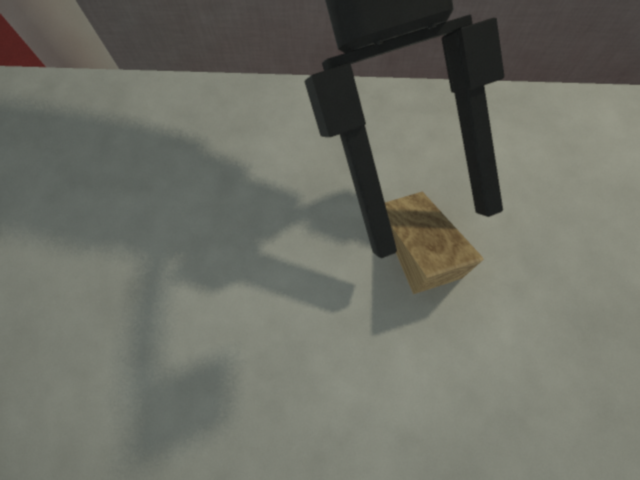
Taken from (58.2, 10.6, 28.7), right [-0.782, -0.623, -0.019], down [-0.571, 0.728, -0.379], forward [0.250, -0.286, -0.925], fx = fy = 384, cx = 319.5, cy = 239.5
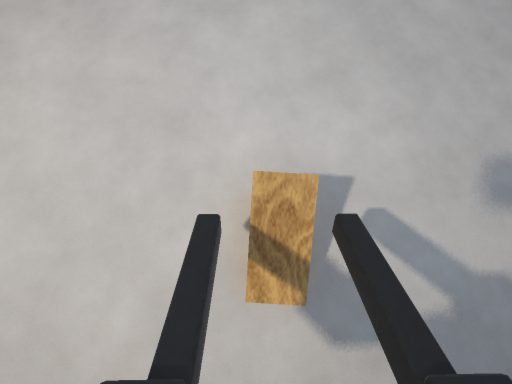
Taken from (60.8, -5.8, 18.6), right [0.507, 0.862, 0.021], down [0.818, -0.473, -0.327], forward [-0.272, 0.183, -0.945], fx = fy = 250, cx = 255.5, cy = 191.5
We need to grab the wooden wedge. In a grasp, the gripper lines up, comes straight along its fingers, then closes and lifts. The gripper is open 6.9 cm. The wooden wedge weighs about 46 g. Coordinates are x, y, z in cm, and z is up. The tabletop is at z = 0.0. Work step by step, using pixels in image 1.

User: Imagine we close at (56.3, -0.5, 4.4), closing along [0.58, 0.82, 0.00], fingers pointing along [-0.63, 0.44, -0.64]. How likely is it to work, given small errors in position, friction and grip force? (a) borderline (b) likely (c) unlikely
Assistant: Open fingertips: (405, 289) and (503, 260)
Their height above the table: 4.4 cm
Way in: clear.
The fingers overlap it by 0.6 cm from their tips.
Width at the pads: 4.0 cm
Once gripped, the pads press on it head-on.
Weight: about 46 g
Center of mass: (428, 246)
The pads can hold that.
Answer: b
